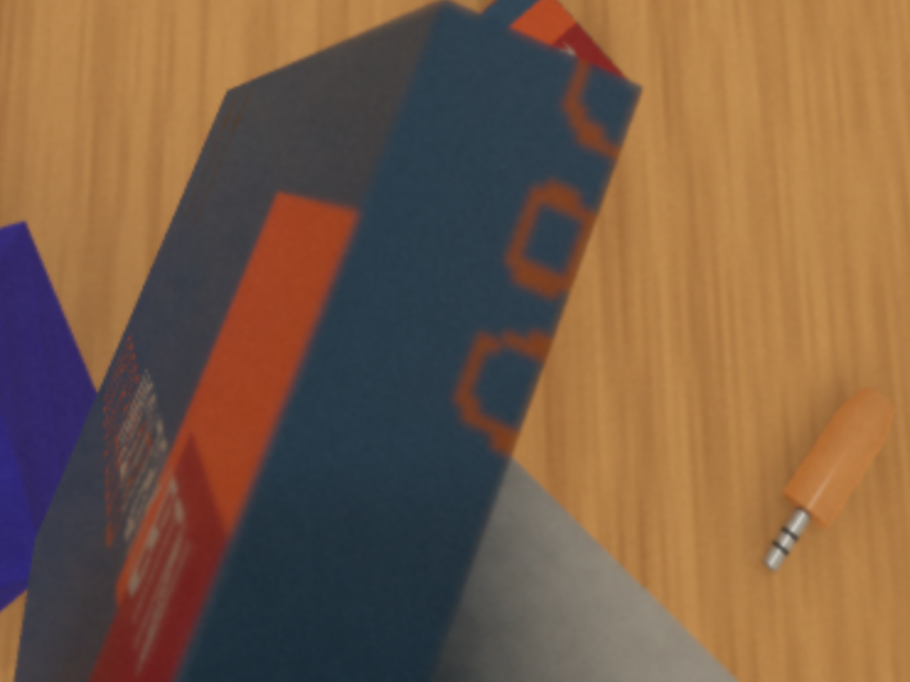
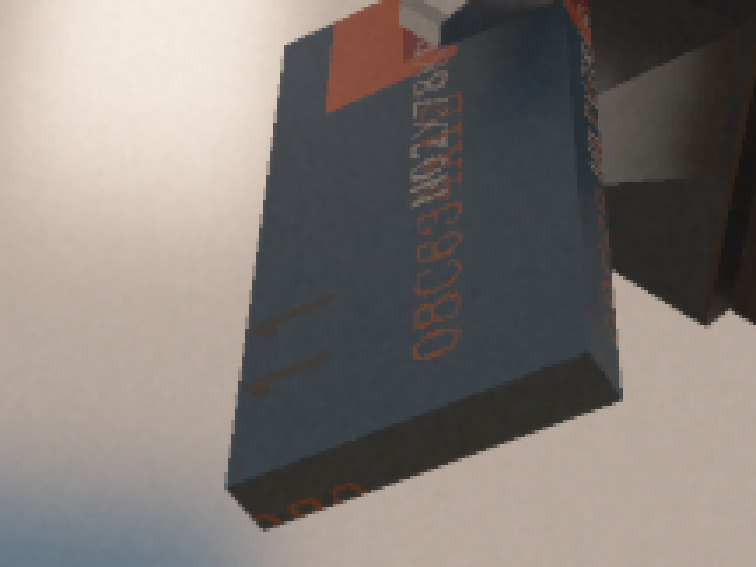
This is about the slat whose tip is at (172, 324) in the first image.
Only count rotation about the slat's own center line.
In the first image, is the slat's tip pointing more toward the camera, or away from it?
Away

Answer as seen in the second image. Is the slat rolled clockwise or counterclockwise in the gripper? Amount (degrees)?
Counterclockwise, 32 degrees
